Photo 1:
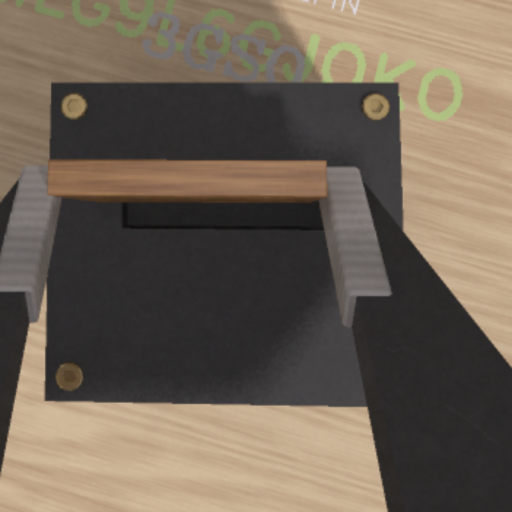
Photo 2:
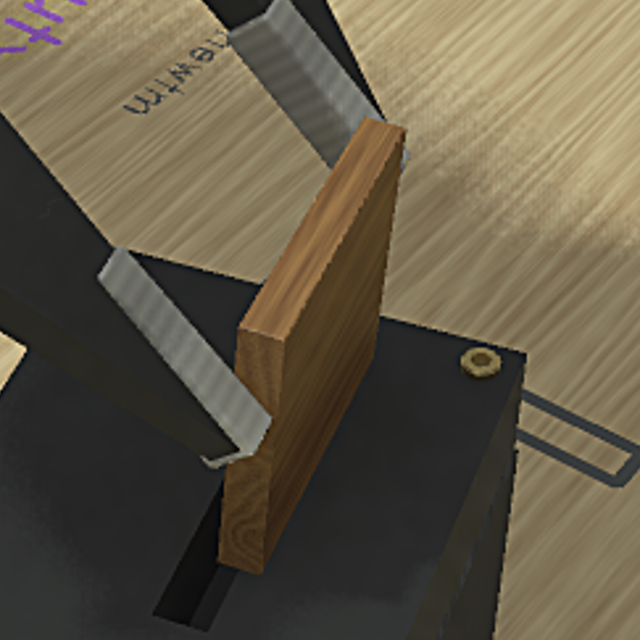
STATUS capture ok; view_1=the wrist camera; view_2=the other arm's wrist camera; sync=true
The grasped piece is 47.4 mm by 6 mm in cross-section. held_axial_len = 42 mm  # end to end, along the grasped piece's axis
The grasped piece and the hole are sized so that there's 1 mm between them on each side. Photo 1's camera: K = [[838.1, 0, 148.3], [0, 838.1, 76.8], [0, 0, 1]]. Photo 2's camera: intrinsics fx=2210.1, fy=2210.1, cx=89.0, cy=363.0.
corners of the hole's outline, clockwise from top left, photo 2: (281, 370), (332, 384), (207, 632), (151, 615)
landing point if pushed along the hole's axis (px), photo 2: (298, 464)
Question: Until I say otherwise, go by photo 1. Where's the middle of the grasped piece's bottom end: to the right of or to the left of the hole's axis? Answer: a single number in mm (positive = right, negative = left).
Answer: -8
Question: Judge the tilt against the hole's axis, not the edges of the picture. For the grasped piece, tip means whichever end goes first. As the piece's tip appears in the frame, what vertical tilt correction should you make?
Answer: Tip tilted up
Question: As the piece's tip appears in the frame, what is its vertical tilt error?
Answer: Tip tilted down
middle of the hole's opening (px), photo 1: (234, 211)
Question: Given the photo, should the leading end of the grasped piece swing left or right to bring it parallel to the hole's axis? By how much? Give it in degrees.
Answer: left, 3.6°
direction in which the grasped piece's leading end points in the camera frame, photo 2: [-0.02, 0.74, 0.67]
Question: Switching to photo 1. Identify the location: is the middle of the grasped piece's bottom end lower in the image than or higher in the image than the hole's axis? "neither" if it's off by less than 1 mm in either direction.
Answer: higher
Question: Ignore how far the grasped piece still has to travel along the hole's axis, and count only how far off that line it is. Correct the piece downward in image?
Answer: Yes
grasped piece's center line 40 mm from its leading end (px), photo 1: (185, 178)
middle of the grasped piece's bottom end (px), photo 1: (198, 188)
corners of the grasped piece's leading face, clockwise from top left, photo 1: (91, 174), (307, 174), (308, 203), (90, 201)
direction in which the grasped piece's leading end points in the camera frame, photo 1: [0.11, 0.17, 0.98]
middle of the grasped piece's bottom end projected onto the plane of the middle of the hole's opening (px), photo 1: (197, 188)
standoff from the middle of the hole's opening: 2 mm
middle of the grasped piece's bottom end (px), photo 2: (299, 456)
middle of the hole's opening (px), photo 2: (246, 494)
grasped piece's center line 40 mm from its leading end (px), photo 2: (325, 234)
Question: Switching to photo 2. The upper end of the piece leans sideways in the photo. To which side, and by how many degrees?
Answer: Right, 3.7°
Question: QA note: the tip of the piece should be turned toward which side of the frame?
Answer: Right
